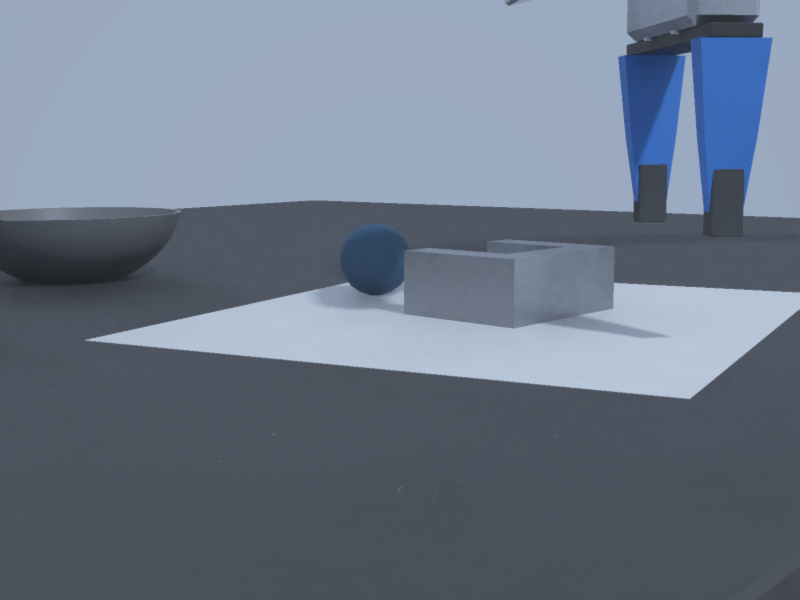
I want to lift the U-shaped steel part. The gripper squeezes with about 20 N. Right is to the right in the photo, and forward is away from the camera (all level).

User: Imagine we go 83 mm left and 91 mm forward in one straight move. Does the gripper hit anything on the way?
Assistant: No.
